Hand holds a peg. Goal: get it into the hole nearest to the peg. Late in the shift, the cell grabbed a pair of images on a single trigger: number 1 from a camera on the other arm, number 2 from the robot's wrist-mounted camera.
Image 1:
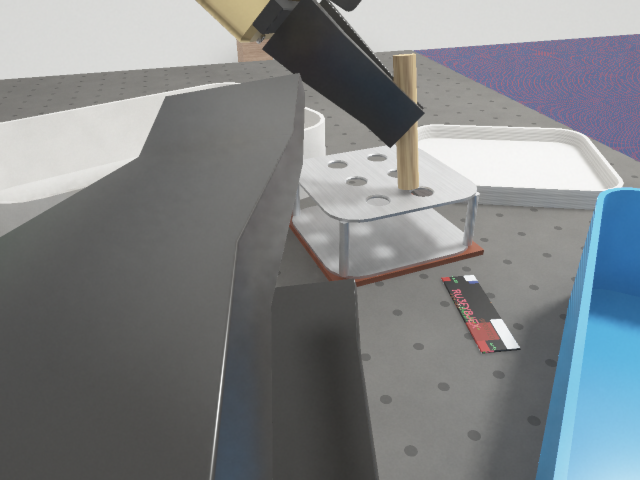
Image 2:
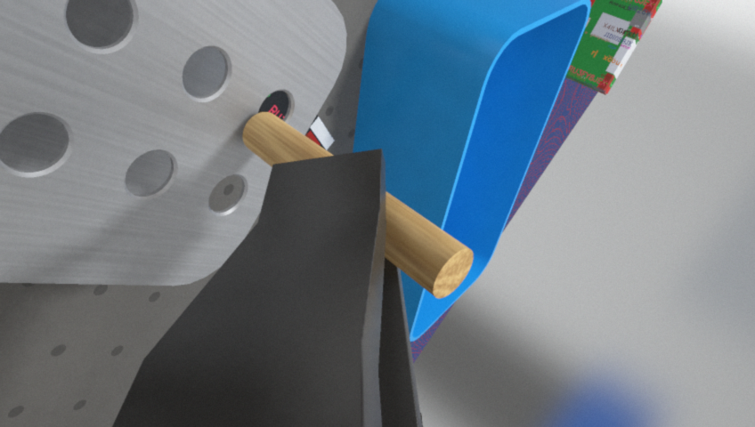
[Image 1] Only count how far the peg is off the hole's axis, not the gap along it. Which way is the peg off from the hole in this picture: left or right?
left
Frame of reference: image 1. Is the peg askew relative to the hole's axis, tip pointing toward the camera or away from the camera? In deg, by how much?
Toward, 8°
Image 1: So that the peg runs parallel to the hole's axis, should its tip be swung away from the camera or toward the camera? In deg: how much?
Away, 8°
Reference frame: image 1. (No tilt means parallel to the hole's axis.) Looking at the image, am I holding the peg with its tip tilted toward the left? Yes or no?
No
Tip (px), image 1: (408, 186)
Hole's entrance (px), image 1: (421, 191)
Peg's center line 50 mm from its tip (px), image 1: (405, 85)
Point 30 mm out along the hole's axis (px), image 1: (426, 134)
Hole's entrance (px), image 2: (276, 112)
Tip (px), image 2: (261, 132)
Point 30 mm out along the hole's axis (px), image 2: (362, 167)
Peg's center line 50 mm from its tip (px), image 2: (399, 234)
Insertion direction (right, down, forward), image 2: [-0.75, -0.51, 0.42]
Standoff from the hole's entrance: 2.1 mm
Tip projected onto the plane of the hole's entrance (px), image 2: (256, 128)
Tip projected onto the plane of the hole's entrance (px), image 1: (408, 190)
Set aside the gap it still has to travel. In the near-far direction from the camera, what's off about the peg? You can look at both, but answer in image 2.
It's too near the camera.
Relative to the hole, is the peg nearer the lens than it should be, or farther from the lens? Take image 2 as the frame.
Nearer
